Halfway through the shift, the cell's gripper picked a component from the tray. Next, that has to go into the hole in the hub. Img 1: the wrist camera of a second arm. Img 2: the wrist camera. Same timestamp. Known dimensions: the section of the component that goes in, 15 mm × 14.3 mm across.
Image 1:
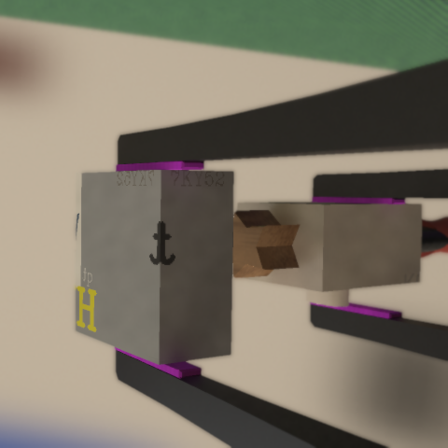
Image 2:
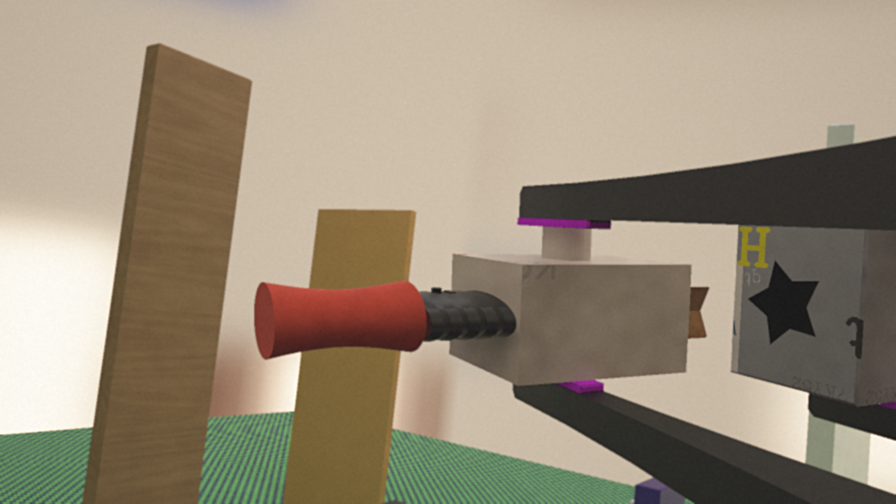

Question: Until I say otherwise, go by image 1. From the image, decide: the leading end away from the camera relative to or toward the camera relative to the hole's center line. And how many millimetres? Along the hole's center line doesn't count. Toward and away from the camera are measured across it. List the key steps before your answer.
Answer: Image 1: leading end at (241, 245), hole at (178, 254)
Image 2: leading end at (684, 307), hole at (784, 304)
Let g be the gap along the axis, d the offset away from image 1's camera, and s the offset downward in image 1
s ≈ -1.3 mm
In image 1 it looks 13.5 mm out along the axis: 0.79 g - 0.61 d = 13.5
In image 2 it looks 17.1 mm out along the axis: 0.63 g + 0.75 d - 0.21 s = 17.1
Solving: g = 20.9 mm, d = 4.9 mm
Answer: 4.9 mm away
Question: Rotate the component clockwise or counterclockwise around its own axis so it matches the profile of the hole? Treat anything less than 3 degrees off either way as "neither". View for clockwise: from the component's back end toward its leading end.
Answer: neither
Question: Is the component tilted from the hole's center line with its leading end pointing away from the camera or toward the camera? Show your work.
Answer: Leading end at (241, 245)
50 mm back along its center line: (391, 238)
If it were straight, that would be at (396, 238)
The difference has a component of 5.2 px away from the camera
At about 3.67 px/mm, that's 5.2 / 3.67 = 1.4 mm
Its back end leans asin(1.4 / 50) = 2° that way, so its leading end points toward the camera
Answer: toward
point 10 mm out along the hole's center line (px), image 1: (218, 252)
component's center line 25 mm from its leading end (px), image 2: (573, 310)
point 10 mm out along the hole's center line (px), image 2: (747, 305)
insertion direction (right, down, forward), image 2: [0.90, 0.01, 0.44]
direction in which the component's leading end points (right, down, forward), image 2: [0.91, 0.01, 0.41]
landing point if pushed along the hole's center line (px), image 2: (762, 304)
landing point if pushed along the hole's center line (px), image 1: (162, 249)
